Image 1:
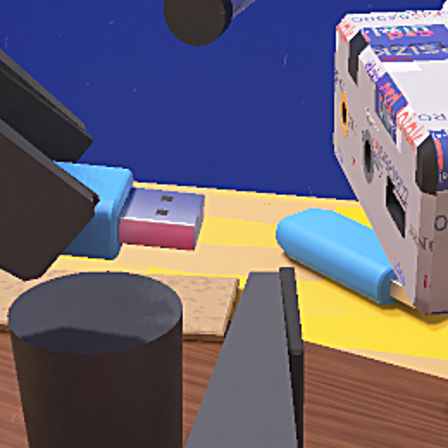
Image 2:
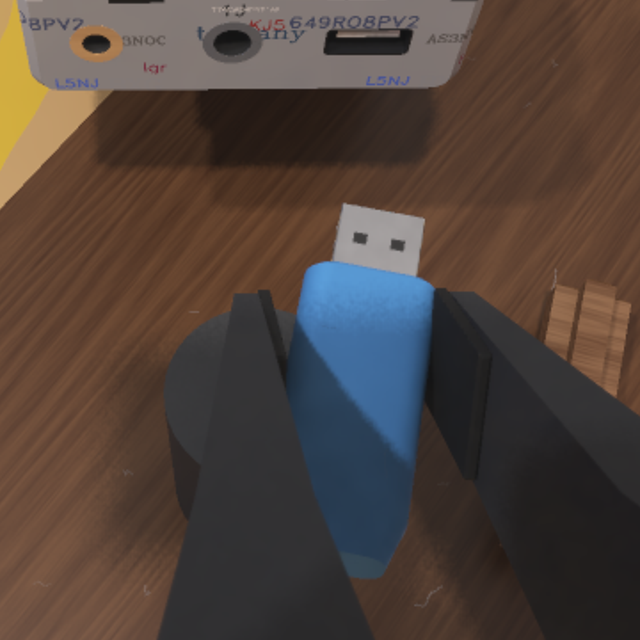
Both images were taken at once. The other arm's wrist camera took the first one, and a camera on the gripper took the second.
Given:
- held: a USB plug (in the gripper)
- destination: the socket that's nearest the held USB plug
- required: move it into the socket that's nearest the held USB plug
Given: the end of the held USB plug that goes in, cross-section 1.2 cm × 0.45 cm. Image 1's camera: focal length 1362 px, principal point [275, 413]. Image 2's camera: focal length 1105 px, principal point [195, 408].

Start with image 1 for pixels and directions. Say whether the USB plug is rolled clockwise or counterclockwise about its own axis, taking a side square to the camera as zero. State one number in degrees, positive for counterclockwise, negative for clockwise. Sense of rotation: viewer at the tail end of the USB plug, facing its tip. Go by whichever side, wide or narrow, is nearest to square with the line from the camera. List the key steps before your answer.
Across its tip, its midline runs from [199, 235] to [200, 209]
Square to the camera, that would run from [198, 236] to [201, 207]
So it's rolled about 25° clockwise
=> -25

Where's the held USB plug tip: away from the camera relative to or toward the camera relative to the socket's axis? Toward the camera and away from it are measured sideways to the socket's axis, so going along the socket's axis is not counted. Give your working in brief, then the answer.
Image 1: tip at [200, 222], socket at [395, 206]
Image 2: tip at [381, 219], socket at [367, 42]
Let g be the gap along the axis, d the offset away from image 1's camera, and s the offset downward in image 1
s ≈ 0.5 mm
In image 1 it looks 30.6 mm out along the axis: 0.97 g + 0.22 d = 30.6
In image 2 it looks -0.5 mm across the axis (right is positive): -0.98 d + 0.21 s = -0.5
Solving: g = 31.4 mm, d = 0.6 mm
=> Away

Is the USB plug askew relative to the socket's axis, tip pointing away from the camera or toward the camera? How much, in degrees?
Toward, 10°

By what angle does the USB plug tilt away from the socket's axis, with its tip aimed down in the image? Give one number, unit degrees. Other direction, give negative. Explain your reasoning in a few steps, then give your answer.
Tip at [200, 222]
10 mm back along its center line: [136, 215]
If it were straight, that would be at [136, 226]
The difference has a component of 10.8 px up in the image
At about 6.47 px/mm, that's 10.8 / 6.47 = 1.7 mm
Its tail end leans asin(1.7 / 10) = 10° that way, so its tip points down in the image
=> 10

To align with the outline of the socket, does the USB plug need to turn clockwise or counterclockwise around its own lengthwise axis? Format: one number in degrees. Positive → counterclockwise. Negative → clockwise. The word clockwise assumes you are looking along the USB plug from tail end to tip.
0

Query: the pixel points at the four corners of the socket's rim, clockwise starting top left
[387, 175], [405, 207], [404, 237], [386, 204]

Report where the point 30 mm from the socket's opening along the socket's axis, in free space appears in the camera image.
[208, 218]

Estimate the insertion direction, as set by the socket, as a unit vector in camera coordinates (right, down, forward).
[0.99, -0.09, 0.13]

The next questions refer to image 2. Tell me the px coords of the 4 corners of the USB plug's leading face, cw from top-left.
[342, 201], [426, 217], [419, 235], [338, 220]

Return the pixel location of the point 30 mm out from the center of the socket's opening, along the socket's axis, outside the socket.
[384, 208]

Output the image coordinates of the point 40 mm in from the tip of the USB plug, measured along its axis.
[340, 467]

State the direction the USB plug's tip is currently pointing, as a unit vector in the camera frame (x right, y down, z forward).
[0.21, -0.87, 0.44]

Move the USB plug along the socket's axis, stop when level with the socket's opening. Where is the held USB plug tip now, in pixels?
[364, 45]

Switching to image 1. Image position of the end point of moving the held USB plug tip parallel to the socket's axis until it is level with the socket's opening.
[395, 209]

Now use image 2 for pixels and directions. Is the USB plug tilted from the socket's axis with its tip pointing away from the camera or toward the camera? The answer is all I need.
Away

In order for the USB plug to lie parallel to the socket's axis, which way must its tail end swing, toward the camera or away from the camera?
Away

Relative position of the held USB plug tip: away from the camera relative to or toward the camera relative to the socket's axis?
Away
